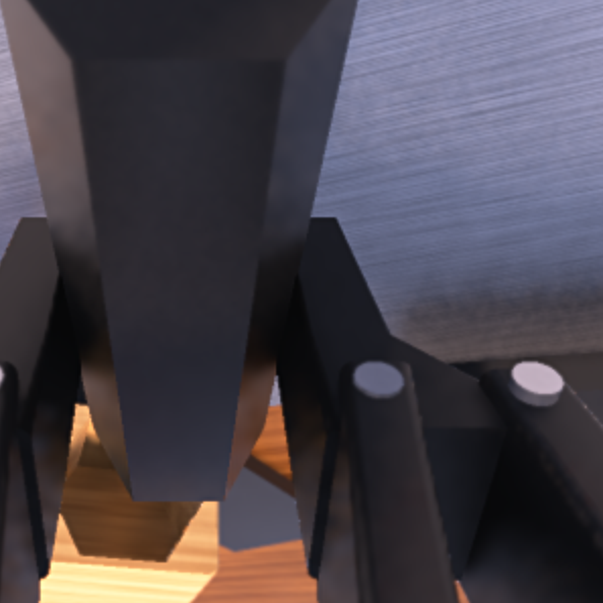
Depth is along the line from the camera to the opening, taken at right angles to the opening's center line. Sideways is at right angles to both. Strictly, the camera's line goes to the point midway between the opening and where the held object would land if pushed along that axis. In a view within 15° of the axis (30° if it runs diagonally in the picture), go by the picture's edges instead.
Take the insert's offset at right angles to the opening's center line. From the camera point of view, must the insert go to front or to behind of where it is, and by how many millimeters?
To front, 2 mm
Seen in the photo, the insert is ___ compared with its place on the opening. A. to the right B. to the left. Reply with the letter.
A
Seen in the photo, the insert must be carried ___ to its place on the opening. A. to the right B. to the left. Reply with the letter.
B
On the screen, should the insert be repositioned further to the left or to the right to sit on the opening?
It should be repositioned further to the left.
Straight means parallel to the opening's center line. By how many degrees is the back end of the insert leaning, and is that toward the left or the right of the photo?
10°, toward the left.
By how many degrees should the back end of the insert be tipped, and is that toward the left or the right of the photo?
10°, toward the right.
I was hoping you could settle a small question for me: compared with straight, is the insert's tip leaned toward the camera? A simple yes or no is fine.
No
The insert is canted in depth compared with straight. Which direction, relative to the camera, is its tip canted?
Away from the camera
